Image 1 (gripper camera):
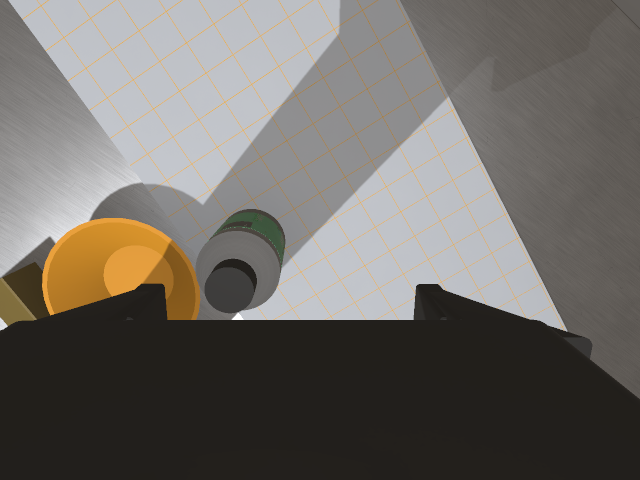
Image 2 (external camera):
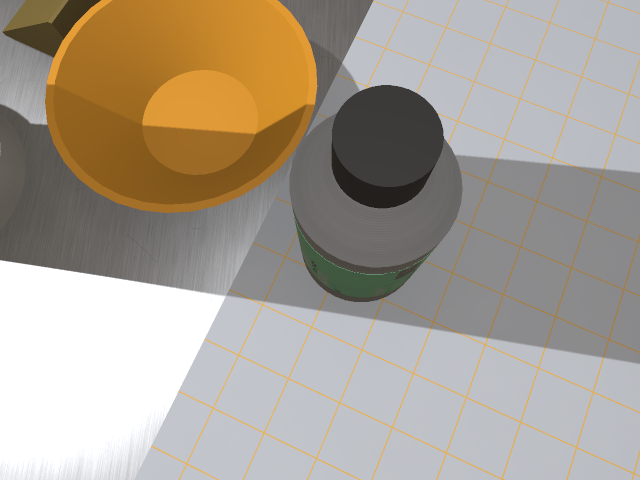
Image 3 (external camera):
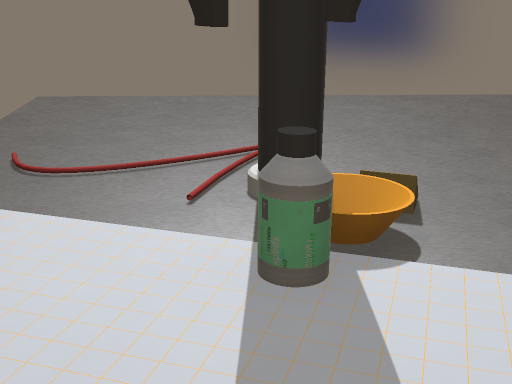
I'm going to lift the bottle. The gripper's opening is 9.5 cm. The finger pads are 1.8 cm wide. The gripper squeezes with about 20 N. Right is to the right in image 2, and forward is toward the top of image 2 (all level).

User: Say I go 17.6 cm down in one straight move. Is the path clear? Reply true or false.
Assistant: false
